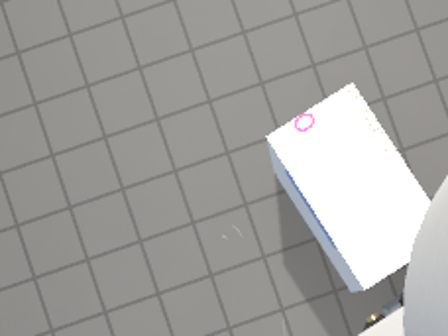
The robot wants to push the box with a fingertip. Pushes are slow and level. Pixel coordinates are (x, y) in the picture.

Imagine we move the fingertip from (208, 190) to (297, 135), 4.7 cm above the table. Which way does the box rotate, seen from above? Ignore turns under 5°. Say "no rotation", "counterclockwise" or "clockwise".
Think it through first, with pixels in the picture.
In the picture, it goes mostly right.
The center of mass is at (351, 199). Projected to the push's height, it's at (356, 190).
The push's line passes above the center of mass.
Pushing right, above the center of mass, turns it clockwise.
Answer: clockwise
